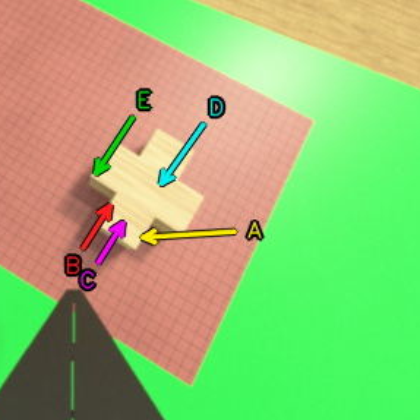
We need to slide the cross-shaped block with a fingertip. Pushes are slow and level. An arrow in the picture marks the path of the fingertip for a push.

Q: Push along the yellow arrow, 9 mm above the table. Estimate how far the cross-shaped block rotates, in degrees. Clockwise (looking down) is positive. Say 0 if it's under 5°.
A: 30

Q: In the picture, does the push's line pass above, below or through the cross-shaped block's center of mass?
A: Below it

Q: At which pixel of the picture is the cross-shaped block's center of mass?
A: (142, 190)

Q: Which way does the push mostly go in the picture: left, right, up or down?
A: left
